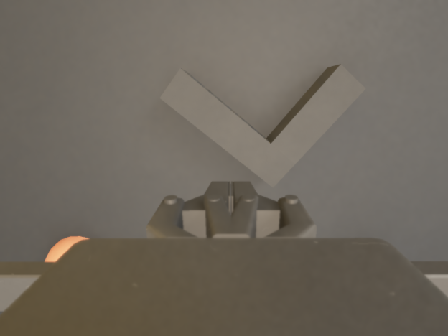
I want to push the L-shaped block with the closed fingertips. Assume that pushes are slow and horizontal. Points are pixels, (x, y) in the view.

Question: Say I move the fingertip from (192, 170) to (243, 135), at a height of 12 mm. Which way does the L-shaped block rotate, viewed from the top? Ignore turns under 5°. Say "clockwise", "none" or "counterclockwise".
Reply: none
